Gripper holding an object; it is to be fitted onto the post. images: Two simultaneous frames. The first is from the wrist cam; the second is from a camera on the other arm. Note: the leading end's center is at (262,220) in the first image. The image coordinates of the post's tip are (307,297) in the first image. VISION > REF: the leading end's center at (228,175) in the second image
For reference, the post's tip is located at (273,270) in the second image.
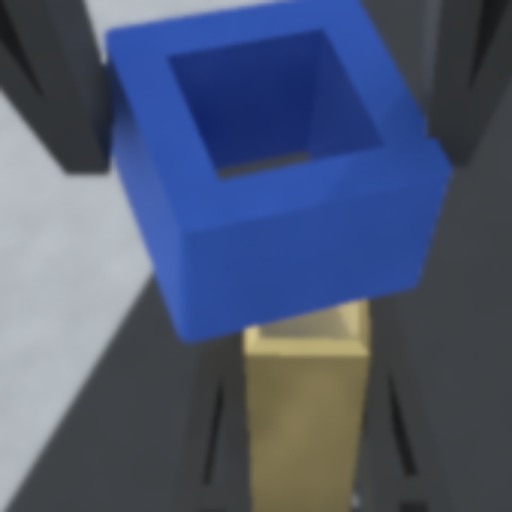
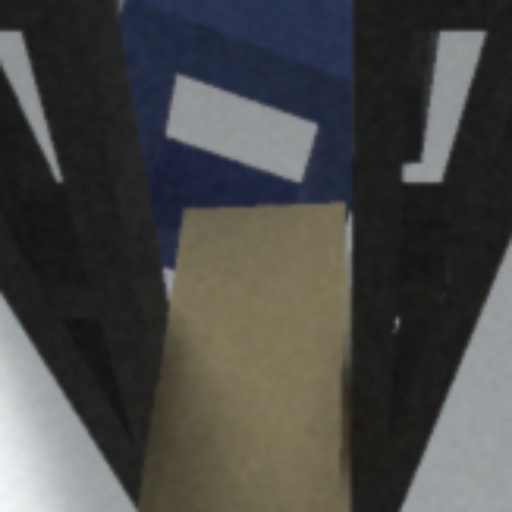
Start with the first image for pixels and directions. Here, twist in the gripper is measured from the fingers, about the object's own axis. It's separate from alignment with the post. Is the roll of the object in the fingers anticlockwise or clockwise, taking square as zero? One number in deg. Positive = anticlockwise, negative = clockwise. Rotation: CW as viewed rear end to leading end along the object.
20
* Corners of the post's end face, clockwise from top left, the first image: (258,257), (356,258), (358,339), (256,338)
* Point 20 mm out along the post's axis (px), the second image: (283,137)
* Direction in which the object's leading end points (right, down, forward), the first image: [-0.12, 0.50, 0.86]
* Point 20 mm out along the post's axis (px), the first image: (313,155)

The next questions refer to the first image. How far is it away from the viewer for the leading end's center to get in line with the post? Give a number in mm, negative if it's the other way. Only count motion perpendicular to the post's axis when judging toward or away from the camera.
0.9

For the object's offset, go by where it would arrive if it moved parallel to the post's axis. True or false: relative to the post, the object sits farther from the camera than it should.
False

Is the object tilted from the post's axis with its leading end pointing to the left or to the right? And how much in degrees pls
4 deg left

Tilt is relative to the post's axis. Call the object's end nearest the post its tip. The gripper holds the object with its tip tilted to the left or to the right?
The tip is tilted to the left.

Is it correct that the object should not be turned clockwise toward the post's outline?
No

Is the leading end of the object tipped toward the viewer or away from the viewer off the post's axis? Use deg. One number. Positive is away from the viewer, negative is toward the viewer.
0
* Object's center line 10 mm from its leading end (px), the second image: (244,115)
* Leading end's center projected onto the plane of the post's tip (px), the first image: (264,304)
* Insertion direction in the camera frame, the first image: [-0.04, 0.50, 0.87]
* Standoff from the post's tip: 12.6 mm
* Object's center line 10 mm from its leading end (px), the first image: (270,139)
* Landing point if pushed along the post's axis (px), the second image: (218,262)

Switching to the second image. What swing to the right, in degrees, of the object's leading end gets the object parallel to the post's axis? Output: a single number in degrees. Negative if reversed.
4
